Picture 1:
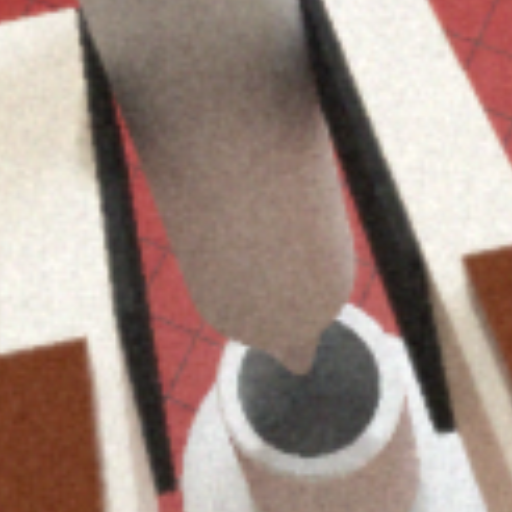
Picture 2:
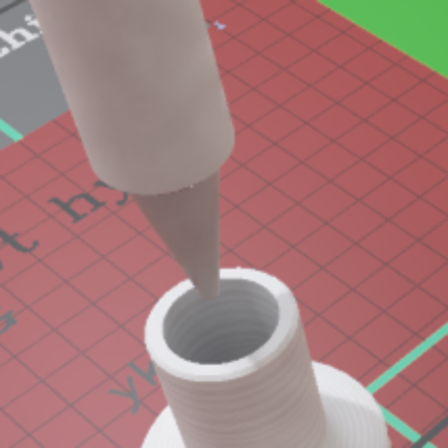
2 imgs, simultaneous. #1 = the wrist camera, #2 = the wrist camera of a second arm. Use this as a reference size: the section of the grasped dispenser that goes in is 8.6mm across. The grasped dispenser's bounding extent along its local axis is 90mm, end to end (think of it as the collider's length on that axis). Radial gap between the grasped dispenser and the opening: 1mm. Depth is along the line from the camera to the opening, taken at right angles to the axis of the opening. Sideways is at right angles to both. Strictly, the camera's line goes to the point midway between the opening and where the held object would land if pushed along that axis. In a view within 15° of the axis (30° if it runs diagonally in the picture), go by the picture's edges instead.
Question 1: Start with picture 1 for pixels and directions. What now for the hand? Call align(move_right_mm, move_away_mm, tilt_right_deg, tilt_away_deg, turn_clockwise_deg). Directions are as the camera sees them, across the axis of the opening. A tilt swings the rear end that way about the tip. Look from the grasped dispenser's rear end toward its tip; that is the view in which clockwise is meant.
align(0.2, -0.1, 0, 0, 0)
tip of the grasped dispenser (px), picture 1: (299, 363)
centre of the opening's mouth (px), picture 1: (308, 384)
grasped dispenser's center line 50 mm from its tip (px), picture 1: (200, 33)
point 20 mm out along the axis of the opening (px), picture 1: (276, 276)
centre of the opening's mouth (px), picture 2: (221, 320)
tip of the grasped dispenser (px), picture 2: (210, 293)
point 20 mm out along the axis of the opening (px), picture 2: (170, 160)
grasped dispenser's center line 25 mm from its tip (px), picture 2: (141, 77)
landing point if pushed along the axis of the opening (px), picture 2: (219, 321)
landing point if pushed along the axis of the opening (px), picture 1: (305, 383)
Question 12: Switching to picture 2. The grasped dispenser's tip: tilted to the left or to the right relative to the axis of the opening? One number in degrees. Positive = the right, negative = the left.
0
